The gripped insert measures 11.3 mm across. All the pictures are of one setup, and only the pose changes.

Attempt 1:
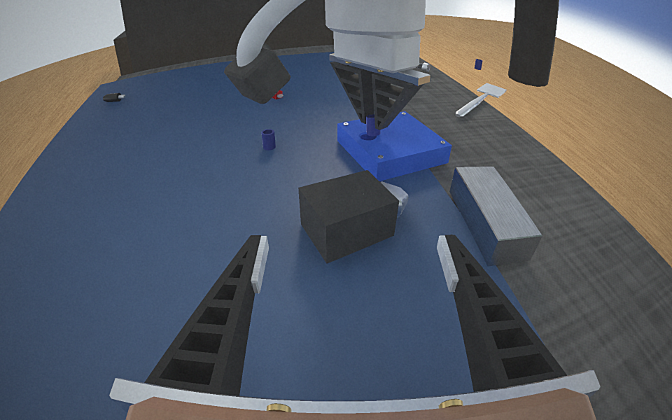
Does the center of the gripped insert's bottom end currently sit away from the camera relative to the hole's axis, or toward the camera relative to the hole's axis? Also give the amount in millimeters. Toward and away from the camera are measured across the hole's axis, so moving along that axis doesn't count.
away, 3 mm
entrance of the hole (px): [367, 136]
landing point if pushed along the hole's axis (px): [373, 134]
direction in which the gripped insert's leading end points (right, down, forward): [0.07, 0.84, 0.53]

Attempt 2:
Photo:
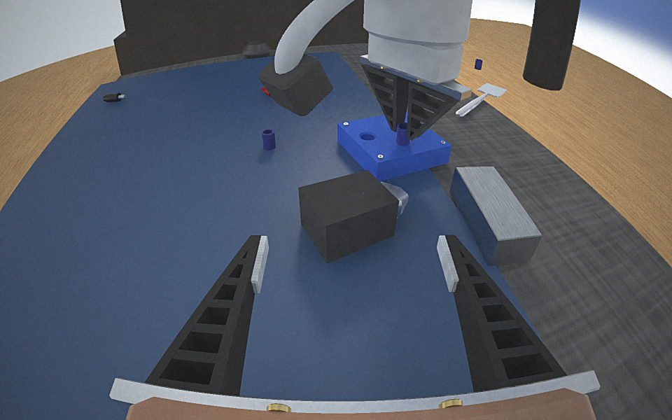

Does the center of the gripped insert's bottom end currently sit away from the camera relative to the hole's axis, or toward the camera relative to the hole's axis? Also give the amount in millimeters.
toward, 8 mm
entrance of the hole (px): [367, 136]
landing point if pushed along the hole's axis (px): [403, 144]
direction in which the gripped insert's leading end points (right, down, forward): [0.09, 0.67, 0.74]

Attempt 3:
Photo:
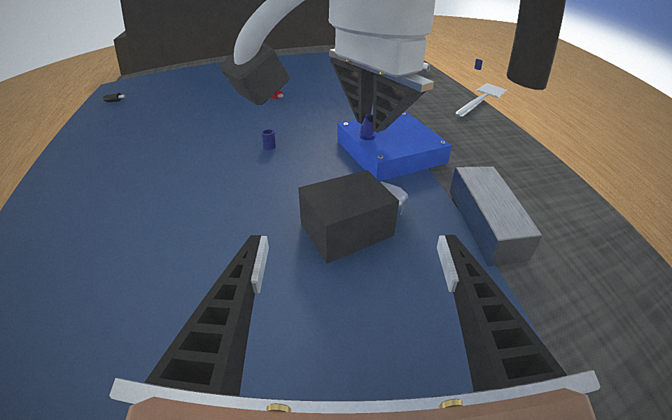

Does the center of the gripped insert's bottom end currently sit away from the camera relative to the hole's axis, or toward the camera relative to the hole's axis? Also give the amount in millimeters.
toward, 1 mm
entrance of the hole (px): [367, 136]
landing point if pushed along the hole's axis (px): [366, 136]
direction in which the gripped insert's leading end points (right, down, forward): [-0.24, 0.54, 0.81]

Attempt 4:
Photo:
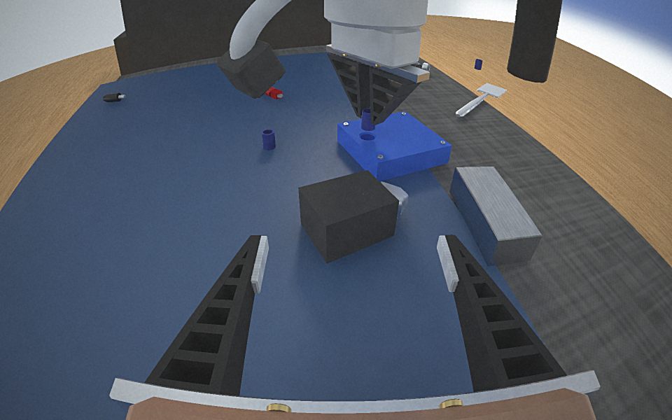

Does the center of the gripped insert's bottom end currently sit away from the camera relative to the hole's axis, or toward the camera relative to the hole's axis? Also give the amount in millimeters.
0 mm
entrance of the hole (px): [367, 136]
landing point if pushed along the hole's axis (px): [367, 136]
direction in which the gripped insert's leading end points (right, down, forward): [-0.01, 0.77, 0.64]

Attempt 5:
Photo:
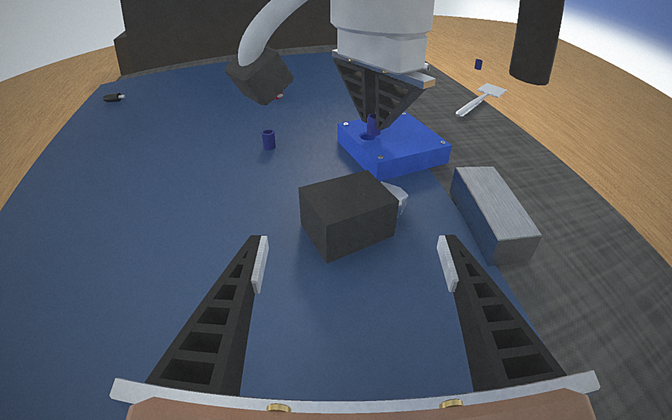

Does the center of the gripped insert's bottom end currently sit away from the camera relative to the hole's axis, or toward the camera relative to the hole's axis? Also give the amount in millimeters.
0 mm
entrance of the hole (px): [367, 136]
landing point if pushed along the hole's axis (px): [373, 136]
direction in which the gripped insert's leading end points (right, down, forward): [-0.01, 0.77, 0.64]

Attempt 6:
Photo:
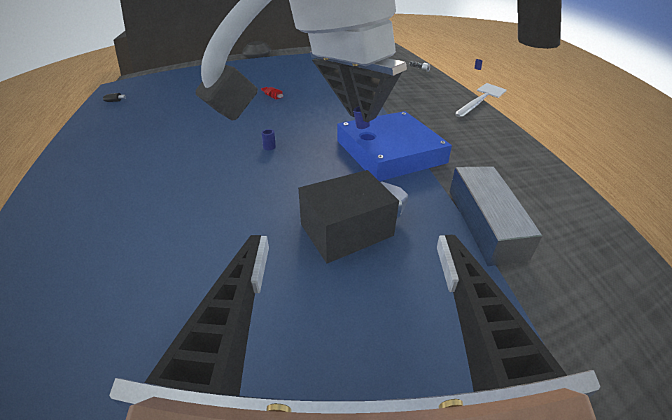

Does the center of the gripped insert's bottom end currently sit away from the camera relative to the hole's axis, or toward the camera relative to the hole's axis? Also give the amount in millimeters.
away, 2 mm
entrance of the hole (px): [367, 136]
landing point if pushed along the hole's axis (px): [362, 134]
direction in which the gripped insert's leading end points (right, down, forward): [0.18, 0.75, 0.64]
